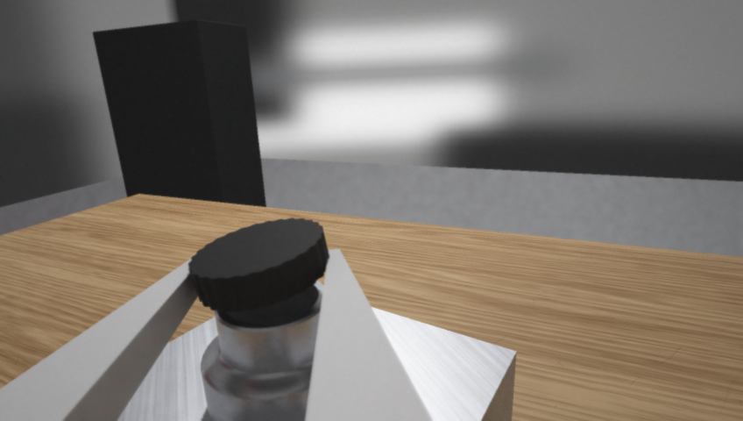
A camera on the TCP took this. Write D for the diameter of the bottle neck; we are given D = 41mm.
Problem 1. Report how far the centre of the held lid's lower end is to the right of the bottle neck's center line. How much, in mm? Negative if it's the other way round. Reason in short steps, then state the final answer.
Bottom at [266, 274], bottle neck at [272, 298]
Gap along the axis ≈ 9.7 mm
Pushed straight on, it lands at [269, 298]
Its miss has a component of 3.8 px left
Scale that way ≈ 2.83 px/mm
Offset = 3.8 / 2.83 = 1.3 mm
Answer: -1.3
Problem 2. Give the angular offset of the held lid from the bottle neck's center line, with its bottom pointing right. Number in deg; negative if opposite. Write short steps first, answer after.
Bottom at [266, 274]
10 mm back along its center line: [258, 249]
If it were straight, that would be at [263, 248]
The difference has a component of 4.3 px left
At about 2.94 px/mm, that's 4.3 / 2.94 = 1.5 mm
Its top leans asin(1.5 / 10) = 9° that way, so its bottom points right
Answer: 9
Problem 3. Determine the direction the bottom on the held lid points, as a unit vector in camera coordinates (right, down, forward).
[0.18, 0.93, 0.32]
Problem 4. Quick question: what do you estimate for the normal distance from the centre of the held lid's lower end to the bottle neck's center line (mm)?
1.3 mm
